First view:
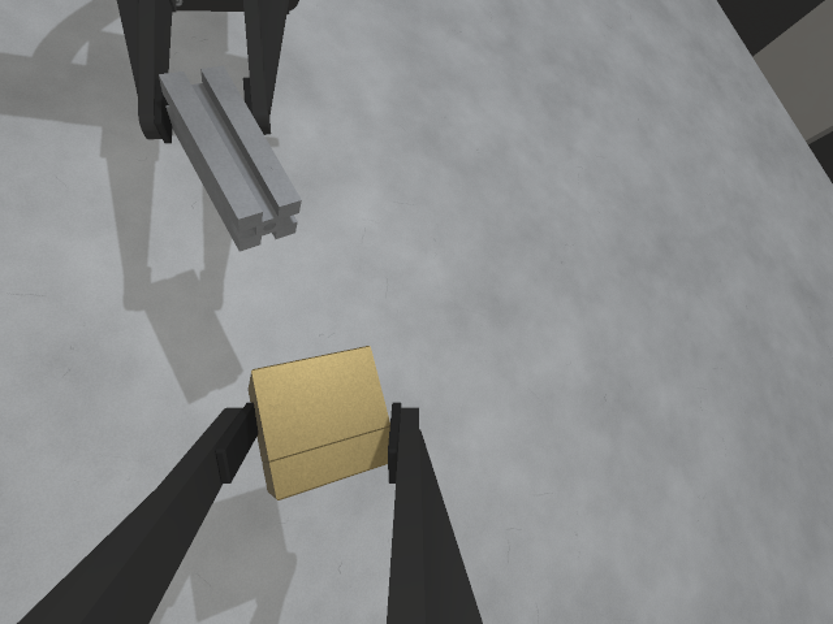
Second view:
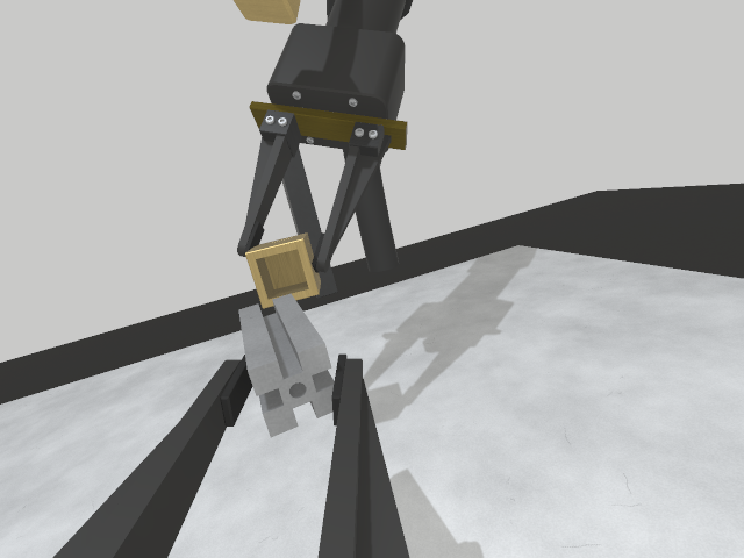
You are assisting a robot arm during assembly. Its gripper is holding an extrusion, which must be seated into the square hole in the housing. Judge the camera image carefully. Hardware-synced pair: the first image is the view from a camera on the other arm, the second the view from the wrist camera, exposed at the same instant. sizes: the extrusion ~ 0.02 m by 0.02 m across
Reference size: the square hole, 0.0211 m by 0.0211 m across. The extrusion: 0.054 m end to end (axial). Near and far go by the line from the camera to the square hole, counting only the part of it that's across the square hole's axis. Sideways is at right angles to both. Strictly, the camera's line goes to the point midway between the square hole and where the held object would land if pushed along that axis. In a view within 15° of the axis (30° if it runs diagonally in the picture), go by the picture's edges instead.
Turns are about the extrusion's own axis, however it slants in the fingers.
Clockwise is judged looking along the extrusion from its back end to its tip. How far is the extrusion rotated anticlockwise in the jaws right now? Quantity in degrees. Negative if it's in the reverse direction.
+12
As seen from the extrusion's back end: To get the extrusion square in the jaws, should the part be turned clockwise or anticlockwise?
clockwise
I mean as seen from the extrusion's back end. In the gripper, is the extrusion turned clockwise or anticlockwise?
anticlockwise
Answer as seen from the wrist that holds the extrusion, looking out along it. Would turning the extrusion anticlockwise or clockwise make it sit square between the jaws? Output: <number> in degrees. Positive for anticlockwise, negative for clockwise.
-12
